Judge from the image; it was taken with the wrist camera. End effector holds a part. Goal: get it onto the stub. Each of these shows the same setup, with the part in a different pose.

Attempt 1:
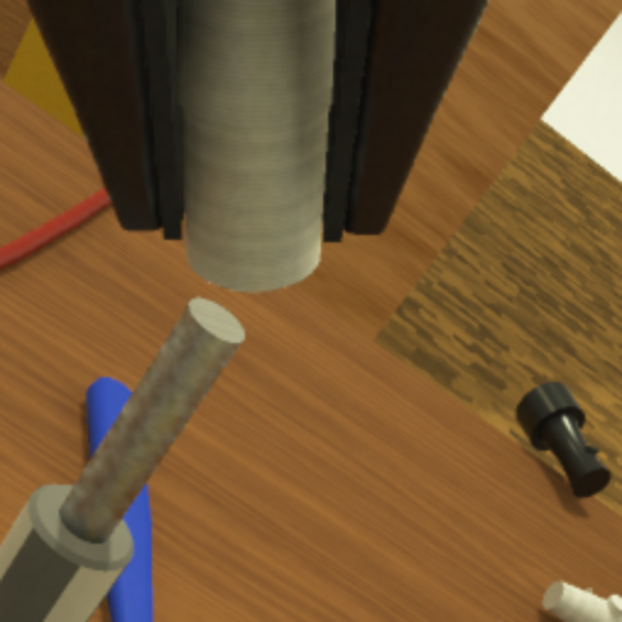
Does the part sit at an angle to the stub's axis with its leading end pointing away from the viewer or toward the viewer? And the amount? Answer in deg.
Away, 15°

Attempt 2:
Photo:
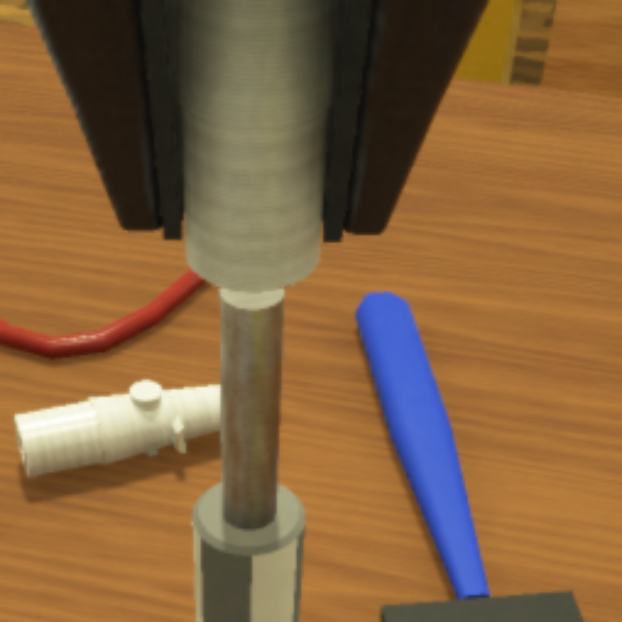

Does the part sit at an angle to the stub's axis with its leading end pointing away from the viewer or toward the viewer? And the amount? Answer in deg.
0°

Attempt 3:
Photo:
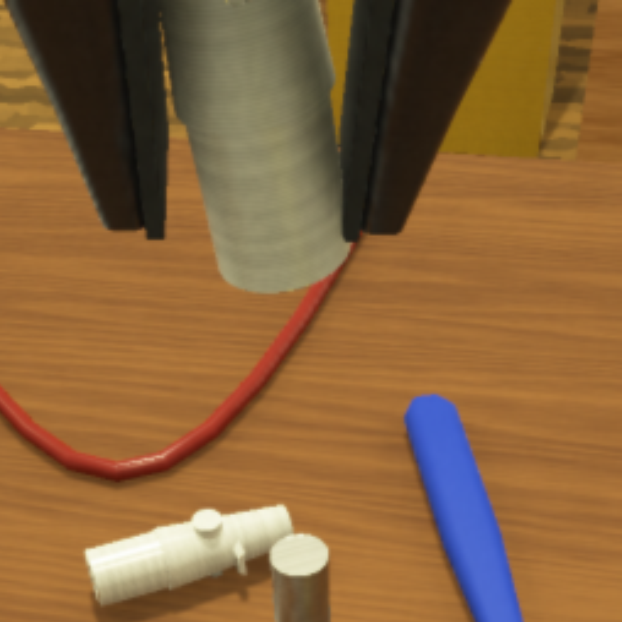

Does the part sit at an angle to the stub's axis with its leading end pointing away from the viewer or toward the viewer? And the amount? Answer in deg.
0°

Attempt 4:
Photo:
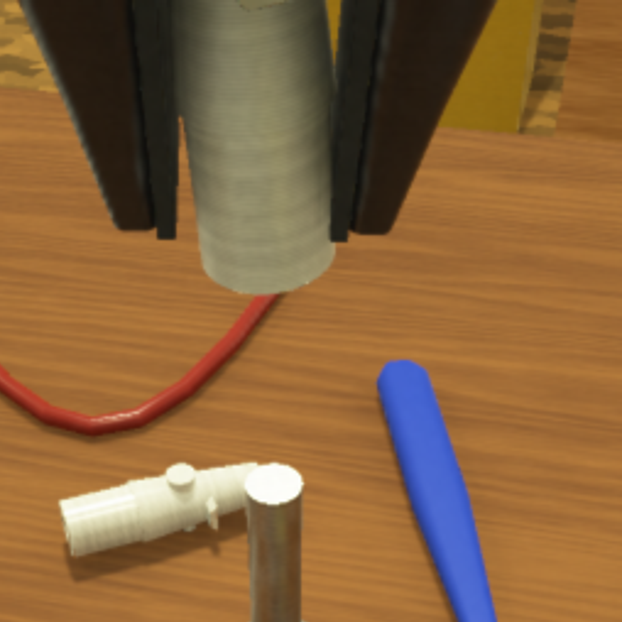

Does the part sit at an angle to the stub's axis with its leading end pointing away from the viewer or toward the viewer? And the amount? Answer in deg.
Away, 1°
